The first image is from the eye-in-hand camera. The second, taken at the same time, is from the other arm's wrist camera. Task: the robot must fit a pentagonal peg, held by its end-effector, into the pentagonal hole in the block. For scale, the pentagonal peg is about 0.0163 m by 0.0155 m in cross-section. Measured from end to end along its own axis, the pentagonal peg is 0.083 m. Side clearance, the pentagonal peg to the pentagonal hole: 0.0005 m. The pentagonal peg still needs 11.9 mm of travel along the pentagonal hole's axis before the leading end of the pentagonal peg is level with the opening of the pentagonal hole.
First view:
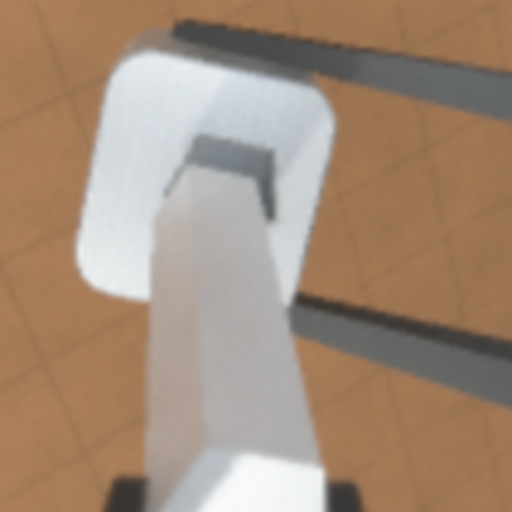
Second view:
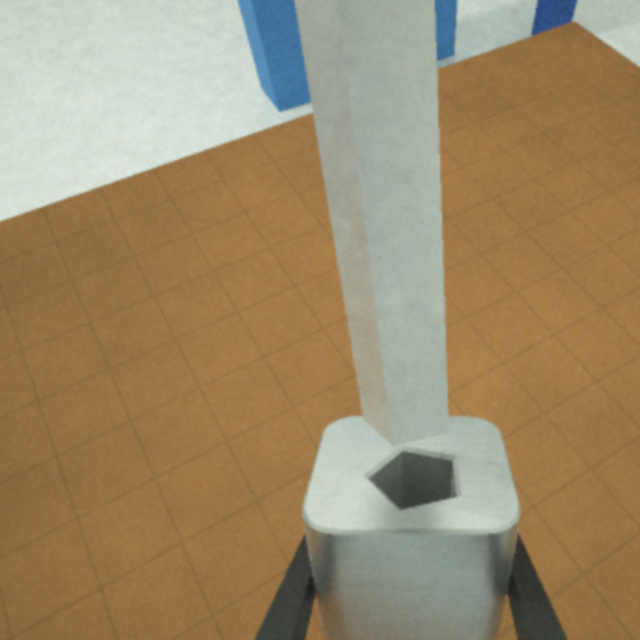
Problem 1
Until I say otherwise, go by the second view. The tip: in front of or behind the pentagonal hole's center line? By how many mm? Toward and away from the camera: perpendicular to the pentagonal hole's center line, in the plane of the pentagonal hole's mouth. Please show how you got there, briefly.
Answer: The second view: tip at [410, 417], pentagonal hole at [416, 475]
The first view: tip at [210, 215], pentagonal hole at [225, 192]
Let g be the gap along the axis, d the offset away from the second view's camera, and s the offset to the right in the second view
s ≈ -1.3 mm
In the second view it looks 10.4 mm out along the axis: 0.77 g + 0.64 d + 0.01 s = 10.4
In the first view it looks -2.3 mm across the axis (right is positive): -0.97 d + 0.25 s = -2.3
Solving: g = 11.8 mm, d = 2.0 mm
Final answer: 2.0 mm behind
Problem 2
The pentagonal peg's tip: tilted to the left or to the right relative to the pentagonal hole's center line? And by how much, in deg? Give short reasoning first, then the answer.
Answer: Tip at [410, 417]
50 mm back along its center line: [379, 81]
If it were straight, that would be at [410, 81]
The difference has a component of 30.3 px to the left
At about 8.18 px/mm, that's 30.3 / 8.18 = 3.7 mm
Its back end leans asin(3.7 / 50) = 4° that way, so its tip points to the right
Final answer: 4° right
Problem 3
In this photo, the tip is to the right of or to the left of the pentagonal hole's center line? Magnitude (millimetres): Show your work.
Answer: Tip at [410, 417], pentagonal hole at [416, 475]
Gap along the axis ≈ 11.9 mm
Pushed straight in, it lands at [409, 468]
Its miss has a component of 6.4 px to the left
Scale that way ≈ 5.13 px/mm
Offset = 6.4 / 5.13 = 1.2 mm
Final answer: 1.2 mm left
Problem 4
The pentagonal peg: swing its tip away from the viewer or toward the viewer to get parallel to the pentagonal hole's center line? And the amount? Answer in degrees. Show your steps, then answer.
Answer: If it were straight, the pentagonal peg would be seen about 57° from end-on
It's seen about 54° from end-on
Its back end leans 57 - 54 = 3° toward the viewer, so its tip points away from the viewer
Final answer: 3° toward
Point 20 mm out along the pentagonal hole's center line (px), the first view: [226, 224]
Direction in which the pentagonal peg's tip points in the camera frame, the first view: [-0.10, -0.37, 0.92]
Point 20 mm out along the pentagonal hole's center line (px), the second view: [417, 384]
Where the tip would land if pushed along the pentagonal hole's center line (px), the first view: [210, 196]
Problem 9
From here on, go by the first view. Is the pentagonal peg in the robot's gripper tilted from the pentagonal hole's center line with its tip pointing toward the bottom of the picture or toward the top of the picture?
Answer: Up
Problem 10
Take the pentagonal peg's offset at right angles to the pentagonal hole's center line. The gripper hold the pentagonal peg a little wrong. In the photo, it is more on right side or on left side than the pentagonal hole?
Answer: Left side
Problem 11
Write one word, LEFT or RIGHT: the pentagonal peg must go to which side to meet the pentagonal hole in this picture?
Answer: RIGHT
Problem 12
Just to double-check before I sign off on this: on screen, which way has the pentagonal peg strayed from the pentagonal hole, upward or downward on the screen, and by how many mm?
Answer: Downward, 0.7 mm
